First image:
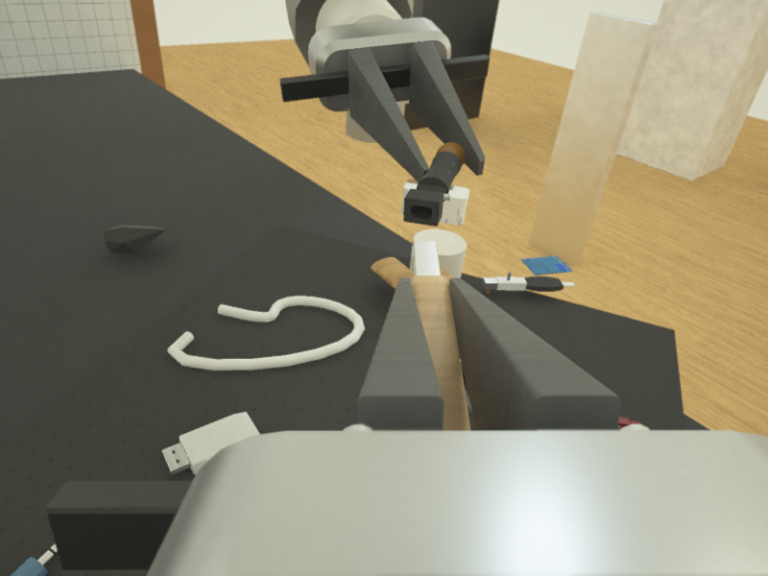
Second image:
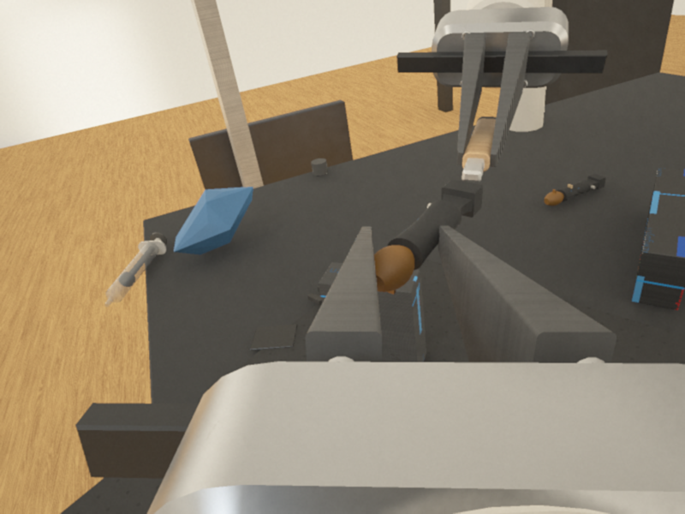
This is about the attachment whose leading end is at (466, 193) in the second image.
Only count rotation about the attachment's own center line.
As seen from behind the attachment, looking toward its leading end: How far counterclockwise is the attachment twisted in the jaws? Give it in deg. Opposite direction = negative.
+4
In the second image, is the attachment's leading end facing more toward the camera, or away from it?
Away
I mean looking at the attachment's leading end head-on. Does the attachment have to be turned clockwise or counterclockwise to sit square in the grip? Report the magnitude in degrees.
Counterclockwise, 4 degrees
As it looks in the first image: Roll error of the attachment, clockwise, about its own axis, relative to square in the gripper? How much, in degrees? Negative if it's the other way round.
+4
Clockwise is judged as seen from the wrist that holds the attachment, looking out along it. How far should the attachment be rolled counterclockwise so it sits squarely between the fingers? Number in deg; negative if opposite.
-4
